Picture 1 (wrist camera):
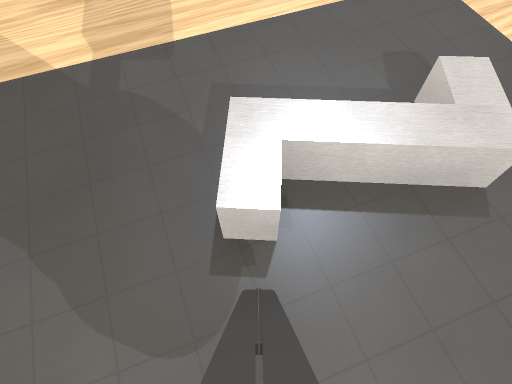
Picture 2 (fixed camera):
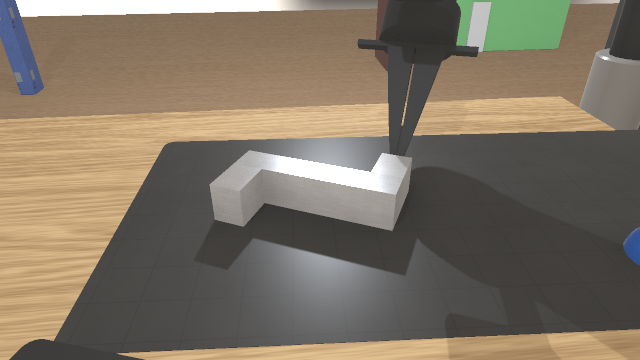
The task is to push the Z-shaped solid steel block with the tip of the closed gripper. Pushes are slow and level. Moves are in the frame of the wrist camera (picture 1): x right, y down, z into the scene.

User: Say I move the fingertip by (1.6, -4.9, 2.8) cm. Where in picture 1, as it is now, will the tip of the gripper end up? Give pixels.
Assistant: (292, 173)

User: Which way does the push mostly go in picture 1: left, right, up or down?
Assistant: up

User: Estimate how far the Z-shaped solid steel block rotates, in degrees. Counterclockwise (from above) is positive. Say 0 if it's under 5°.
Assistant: -8

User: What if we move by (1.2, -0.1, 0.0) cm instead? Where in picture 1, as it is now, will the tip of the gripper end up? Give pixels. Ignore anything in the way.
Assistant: (290, 291)

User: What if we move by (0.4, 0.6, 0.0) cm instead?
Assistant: (268, 307)
